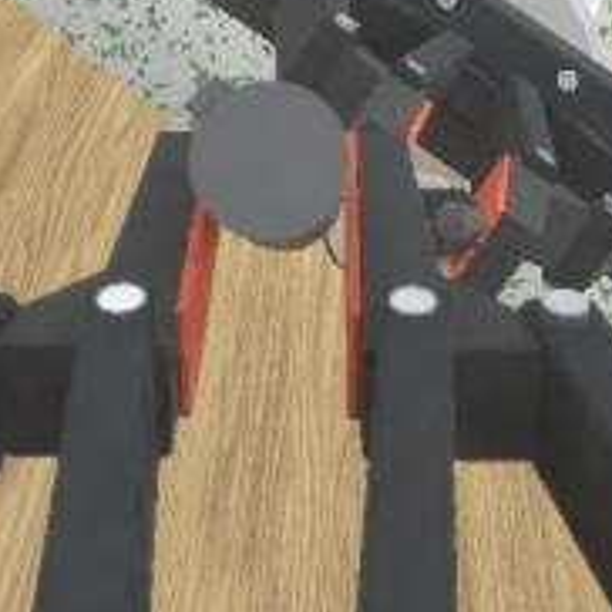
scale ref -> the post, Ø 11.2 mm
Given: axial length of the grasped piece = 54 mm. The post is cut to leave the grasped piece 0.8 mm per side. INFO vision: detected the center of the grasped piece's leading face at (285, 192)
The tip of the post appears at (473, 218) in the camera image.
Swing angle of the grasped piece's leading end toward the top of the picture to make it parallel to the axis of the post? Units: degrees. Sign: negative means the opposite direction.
2
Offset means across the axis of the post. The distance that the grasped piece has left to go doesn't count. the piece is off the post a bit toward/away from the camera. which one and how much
toward, 27.3 mm
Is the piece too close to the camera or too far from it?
Too close
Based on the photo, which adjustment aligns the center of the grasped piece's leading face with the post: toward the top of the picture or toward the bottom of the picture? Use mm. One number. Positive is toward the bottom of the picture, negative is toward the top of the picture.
7.9
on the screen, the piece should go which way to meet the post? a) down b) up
a
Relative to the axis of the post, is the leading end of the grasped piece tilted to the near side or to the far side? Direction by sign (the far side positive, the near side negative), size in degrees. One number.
14
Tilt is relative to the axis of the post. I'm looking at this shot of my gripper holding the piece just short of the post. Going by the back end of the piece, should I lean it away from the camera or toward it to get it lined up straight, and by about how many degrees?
Away from the camera, 14°
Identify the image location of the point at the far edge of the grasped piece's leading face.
(342, 181)
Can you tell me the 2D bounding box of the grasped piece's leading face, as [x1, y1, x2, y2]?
[227, 133, 343, 251]
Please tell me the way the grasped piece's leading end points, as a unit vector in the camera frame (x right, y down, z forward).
[0.01, 0.23, 0.97]
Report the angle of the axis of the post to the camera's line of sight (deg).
20
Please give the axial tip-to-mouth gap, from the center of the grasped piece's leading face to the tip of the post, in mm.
2.1
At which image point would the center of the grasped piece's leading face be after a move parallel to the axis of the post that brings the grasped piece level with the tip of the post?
(281, 193)
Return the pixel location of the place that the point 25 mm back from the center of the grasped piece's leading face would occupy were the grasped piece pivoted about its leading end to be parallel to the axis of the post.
(330, 180)
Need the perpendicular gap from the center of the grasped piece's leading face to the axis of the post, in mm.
28.5
